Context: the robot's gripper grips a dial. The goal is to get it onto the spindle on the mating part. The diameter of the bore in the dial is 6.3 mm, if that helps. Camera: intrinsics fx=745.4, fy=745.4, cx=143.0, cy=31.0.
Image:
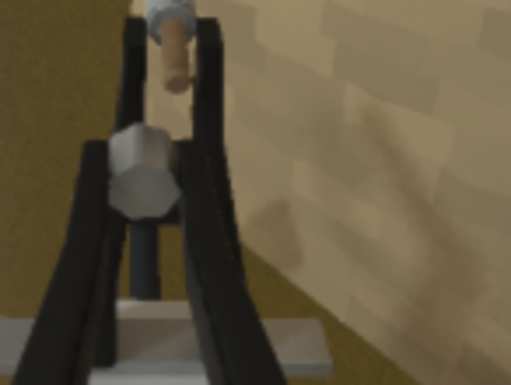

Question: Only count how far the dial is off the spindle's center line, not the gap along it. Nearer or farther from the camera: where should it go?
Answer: nearer
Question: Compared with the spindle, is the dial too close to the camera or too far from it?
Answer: Too far
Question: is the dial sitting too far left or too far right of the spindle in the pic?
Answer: too far left
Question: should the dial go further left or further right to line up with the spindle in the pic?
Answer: further right
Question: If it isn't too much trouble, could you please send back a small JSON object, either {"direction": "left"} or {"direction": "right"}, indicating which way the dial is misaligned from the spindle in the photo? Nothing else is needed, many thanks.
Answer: {"direction": "left"}
